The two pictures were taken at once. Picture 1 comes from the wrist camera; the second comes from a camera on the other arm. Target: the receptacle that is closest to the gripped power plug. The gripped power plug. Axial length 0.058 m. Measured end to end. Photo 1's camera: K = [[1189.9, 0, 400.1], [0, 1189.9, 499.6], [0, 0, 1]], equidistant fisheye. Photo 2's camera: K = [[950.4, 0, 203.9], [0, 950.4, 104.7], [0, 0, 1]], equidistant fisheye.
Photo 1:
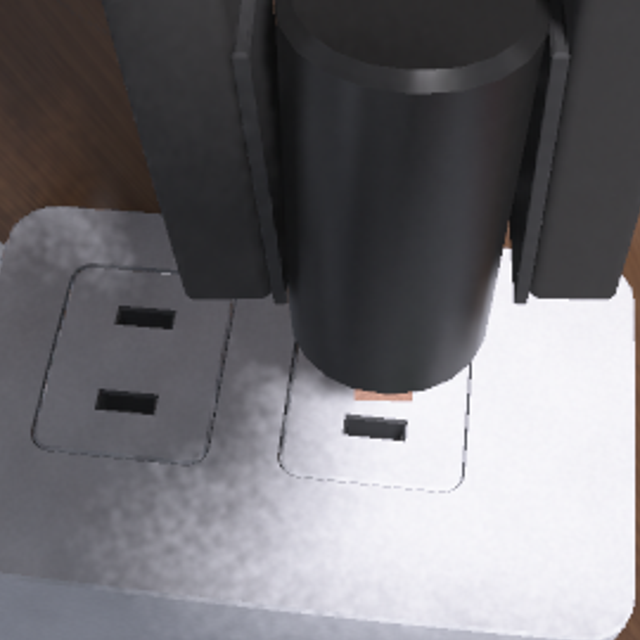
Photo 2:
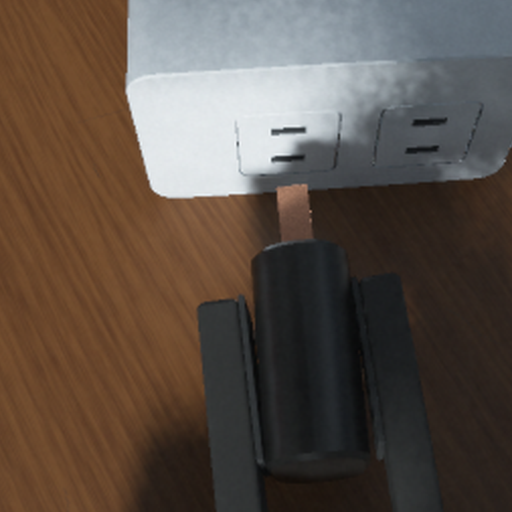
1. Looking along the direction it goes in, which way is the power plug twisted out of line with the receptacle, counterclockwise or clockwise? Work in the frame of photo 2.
It's twisted 5° counterclockwise out of line.
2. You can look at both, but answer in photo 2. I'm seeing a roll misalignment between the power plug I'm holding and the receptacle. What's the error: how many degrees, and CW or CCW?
5° CCW
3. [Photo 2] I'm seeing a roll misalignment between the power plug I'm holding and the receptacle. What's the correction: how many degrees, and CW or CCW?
5° CW
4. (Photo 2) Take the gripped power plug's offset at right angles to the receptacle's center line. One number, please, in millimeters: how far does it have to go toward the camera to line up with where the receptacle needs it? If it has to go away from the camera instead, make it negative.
-4 mm
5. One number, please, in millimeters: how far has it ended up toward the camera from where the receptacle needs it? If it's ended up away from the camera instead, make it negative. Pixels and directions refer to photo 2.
+4 mm
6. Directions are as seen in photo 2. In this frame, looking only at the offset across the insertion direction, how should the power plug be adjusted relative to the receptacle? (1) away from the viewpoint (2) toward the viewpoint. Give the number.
1
